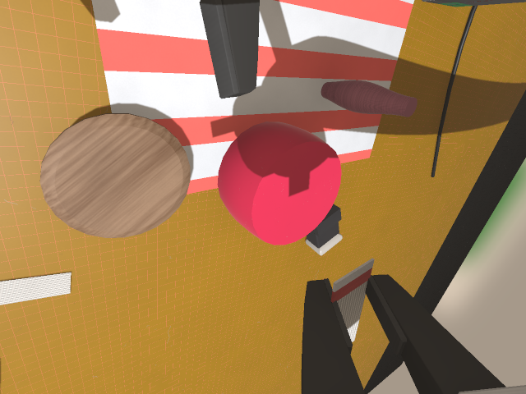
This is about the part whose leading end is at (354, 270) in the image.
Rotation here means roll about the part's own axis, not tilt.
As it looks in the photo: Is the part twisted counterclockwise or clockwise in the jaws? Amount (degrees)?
counterclockwise, 29°
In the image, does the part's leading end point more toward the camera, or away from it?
toward
